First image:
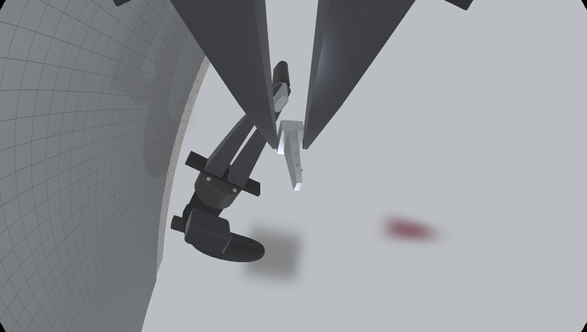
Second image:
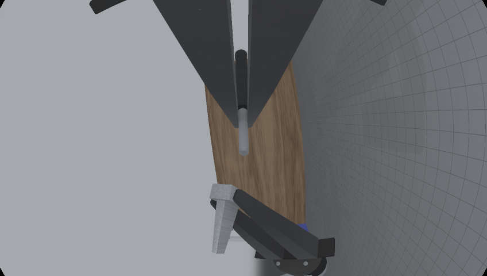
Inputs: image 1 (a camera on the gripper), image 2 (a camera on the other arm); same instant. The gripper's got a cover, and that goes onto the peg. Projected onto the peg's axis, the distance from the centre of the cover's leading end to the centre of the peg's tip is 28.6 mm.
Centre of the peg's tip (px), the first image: [280, 105]
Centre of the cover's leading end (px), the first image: [288, 132]
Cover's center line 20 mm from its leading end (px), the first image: [292, 153]
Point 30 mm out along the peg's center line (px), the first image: [280, 123]
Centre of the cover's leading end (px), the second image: [231, 189]
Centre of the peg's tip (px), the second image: [243, 153]
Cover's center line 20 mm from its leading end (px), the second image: [225, 217]
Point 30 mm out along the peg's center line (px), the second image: [245, 192]
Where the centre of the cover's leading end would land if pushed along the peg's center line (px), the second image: [231, 152]
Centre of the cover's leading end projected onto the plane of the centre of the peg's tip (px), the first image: [287, 114]
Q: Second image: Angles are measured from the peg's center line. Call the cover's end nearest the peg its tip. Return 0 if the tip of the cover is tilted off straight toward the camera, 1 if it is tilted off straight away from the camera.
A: 1
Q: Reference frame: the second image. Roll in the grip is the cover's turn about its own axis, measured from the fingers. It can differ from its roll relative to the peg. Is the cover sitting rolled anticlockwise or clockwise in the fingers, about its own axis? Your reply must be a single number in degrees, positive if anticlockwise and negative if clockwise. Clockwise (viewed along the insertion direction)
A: -10
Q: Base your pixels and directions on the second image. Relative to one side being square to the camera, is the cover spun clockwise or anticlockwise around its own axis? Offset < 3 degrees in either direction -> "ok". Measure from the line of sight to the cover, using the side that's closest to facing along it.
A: Anticlockwise
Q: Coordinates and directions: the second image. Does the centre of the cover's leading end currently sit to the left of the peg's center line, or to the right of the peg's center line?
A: Left
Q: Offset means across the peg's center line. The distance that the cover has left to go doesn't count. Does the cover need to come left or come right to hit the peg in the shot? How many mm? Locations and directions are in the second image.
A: Right, 10 mm
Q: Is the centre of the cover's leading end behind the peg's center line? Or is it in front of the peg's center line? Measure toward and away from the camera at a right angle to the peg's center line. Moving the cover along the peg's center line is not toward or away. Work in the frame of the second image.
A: In front
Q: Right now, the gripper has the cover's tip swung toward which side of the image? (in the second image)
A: Right
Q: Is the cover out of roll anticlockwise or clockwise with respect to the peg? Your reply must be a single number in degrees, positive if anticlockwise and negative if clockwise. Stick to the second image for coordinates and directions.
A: 27
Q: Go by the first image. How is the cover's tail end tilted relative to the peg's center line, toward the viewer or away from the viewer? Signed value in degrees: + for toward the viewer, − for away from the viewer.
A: -12
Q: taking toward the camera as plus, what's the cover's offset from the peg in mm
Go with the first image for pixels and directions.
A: -9 mm
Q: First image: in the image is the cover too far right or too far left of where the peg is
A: too far right
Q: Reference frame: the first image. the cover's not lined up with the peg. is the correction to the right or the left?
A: to the left
